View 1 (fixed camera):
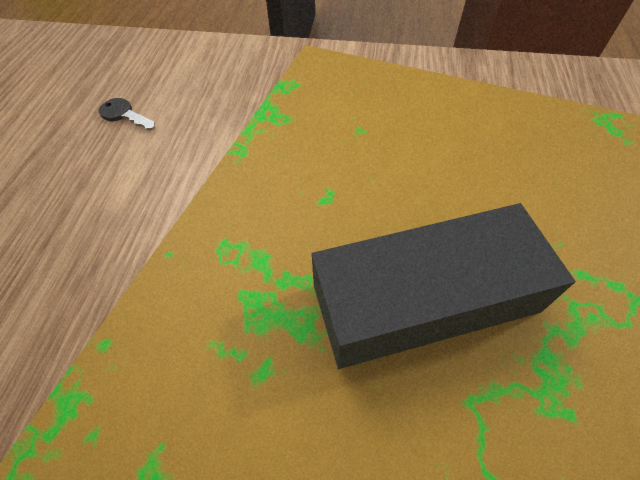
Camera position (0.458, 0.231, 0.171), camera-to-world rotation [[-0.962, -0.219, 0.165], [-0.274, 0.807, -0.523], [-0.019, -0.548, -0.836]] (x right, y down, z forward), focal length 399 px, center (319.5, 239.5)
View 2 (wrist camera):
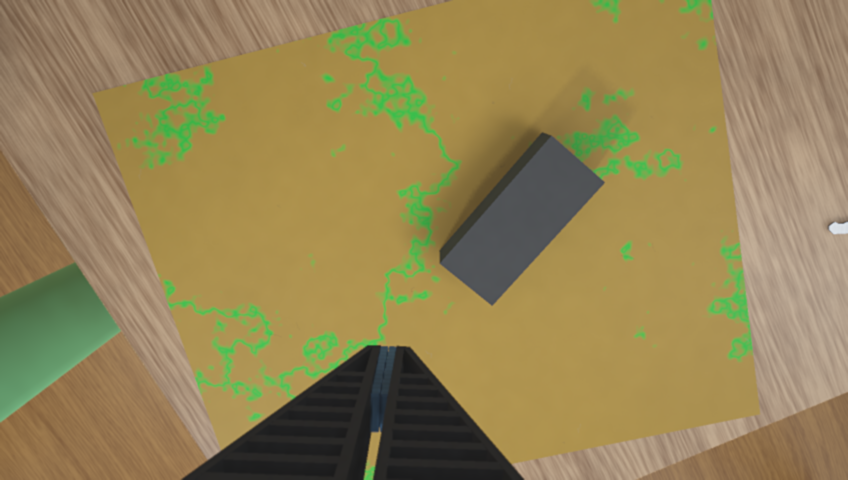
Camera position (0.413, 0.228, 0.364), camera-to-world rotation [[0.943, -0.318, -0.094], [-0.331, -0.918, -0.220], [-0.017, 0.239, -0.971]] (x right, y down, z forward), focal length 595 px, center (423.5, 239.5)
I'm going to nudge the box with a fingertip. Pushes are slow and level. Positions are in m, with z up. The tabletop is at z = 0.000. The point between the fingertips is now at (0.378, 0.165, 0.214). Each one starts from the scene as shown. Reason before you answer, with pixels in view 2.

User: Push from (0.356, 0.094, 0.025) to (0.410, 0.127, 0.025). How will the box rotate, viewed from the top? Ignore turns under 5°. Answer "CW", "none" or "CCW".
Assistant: Center of mass: (517, 218)
Path: (417, 337) to (485, 261)
The line of the push goes through the center of mass.
That leaves almost no lever to turn it.
Answer: none

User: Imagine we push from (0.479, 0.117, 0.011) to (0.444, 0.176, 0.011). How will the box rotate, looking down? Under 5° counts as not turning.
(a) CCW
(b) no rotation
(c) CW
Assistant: Center of mass: (517, 218)
Path: (597, 234) to (512, 161)
Looking along the push, its line passes 0.024 m right of the center of mass.
Pushing on the right turns it counterclockwise.
Answer: a

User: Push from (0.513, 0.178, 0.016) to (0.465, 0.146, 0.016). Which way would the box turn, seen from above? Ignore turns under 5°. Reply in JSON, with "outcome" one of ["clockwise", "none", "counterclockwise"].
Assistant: Center of mass: (517, 218)
Path: (627, 119) to (563, 197)
Looking along the push, its line passes 0.013 m left of the center of mass.
Pushing on the left turns it clockwise.
Answer: {"outcome": "clockwise"}
